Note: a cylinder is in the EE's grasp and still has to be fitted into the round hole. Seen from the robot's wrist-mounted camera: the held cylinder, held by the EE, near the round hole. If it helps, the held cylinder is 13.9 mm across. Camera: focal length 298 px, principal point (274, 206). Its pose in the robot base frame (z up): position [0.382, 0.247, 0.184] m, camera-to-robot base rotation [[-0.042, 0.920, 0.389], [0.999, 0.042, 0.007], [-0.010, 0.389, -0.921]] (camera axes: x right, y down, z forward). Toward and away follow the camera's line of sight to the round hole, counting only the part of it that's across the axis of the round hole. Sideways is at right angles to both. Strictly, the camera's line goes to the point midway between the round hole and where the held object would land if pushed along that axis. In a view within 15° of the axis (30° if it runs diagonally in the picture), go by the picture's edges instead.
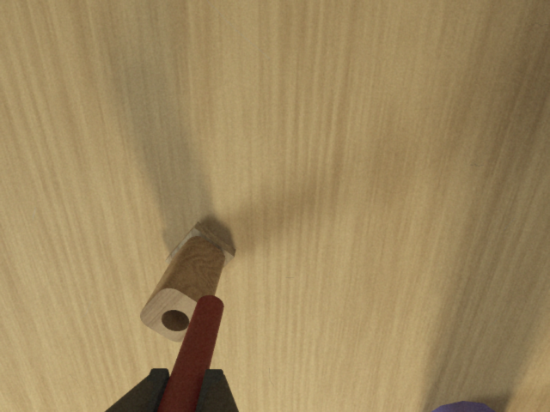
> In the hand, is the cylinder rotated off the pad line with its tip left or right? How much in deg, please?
0 degrees

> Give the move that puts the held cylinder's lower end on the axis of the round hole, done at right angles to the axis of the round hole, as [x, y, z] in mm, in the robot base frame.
[11.6, -19.1, 0.0]

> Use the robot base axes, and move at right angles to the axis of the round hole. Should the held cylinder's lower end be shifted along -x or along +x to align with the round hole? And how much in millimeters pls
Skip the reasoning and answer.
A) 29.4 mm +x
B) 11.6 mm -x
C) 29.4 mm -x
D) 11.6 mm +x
D

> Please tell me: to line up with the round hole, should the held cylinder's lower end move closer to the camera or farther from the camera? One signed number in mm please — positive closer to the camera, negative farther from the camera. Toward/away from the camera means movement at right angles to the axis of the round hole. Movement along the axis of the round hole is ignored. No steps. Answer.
-17.2

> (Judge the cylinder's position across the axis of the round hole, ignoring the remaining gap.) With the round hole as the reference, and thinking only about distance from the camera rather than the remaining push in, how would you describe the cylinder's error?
Closer to the camera than the target

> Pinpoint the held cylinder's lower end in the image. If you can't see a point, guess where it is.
(210, 306)

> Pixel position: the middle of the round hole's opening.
(175, 320)

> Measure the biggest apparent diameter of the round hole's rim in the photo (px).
28

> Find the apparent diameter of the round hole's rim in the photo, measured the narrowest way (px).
21

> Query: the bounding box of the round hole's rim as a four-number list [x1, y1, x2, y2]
[161, 309, 189, 331]

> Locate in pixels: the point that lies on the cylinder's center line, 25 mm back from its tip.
(198, 346)

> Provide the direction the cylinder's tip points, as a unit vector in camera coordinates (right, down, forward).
[0.01, -0.39, 0.92]

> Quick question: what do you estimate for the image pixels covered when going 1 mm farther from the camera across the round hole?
1.4

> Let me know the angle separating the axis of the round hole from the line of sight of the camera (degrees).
47

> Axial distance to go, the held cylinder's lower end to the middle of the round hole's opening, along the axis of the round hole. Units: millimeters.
0.9 mm

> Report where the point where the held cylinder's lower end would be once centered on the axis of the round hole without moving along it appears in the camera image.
(174, 322)

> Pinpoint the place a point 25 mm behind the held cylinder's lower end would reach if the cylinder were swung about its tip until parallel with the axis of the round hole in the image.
(198, 346)

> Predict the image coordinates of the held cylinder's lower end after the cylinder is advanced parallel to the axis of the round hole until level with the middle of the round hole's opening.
(210, 304)
